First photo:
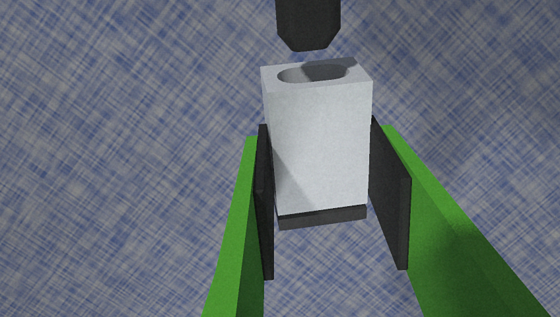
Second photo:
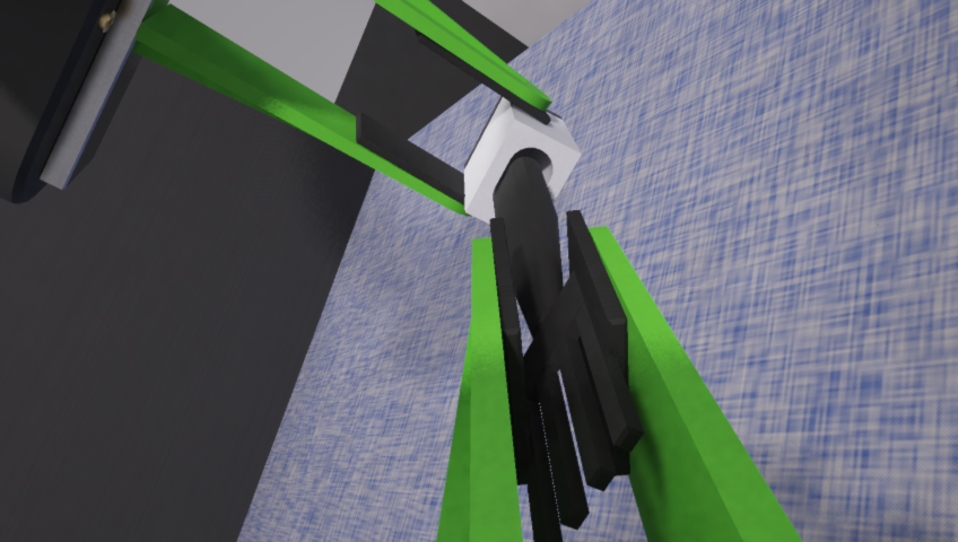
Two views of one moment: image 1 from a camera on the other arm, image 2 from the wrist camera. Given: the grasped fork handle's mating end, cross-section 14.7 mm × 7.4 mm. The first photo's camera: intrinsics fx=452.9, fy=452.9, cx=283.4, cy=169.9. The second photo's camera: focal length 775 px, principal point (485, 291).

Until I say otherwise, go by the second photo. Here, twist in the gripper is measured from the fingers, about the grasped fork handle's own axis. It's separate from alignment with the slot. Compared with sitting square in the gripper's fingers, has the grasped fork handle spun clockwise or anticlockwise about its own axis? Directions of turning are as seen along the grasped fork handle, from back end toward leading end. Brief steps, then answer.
Across its leading end, its midline runs from (507, 178) to (524, 186)
Square in the fingers, that would run from (506, 183) to (525, 181)
So it's rolled about 31° clockwise
So: Clockwise
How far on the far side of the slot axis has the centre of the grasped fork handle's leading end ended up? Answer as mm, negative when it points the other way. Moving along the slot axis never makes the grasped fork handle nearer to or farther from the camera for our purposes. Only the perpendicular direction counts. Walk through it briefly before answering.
The second photo: leading end at (516, 182), slot at (522, 183)
The first photo: leading end at (309, 47), slot at (313, 73)
Let g be the gap along the axis, d the offset away from the second photo's camera, and s the offset to the right in the second photo
s ≈ -1.4 mm
In the second photo it looks -0.6 mm out along the axis: 0.3 g + 0.95 d + 0.01 s = -0.6
In the first photo it looks 5.8 mm out along the axis: 0.93 g + 0.28 d + 0.22 s = 5.8
Solving: g = 7.5 mm, d = -3.0 mm
So: -3.0
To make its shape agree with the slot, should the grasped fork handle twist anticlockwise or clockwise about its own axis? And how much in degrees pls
Clockwise, 1°
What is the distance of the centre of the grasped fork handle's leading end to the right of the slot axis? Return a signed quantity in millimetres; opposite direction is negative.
-1.4
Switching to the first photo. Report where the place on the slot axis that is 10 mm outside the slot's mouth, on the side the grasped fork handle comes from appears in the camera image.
(312, 32)
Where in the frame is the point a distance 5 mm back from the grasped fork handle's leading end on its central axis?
(308, 26)
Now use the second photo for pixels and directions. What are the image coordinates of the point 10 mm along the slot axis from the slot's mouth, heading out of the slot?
(525, 196)
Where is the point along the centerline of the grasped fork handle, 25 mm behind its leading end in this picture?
(524, 219)
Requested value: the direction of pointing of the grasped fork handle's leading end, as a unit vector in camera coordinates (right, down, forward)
[-0.03, -0.42, 0.91]
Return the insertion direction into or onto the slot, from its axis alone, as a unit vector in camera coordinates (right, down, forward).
[-0.03, -0.42, 0.91]
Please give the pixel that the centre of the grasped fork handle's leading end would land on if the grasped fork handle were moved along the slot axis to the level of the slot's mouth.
(514, 173)
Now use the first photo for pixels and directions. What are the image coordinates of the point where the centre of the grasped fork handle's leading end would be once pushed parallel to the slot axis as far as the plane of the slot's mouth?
(310, 78)
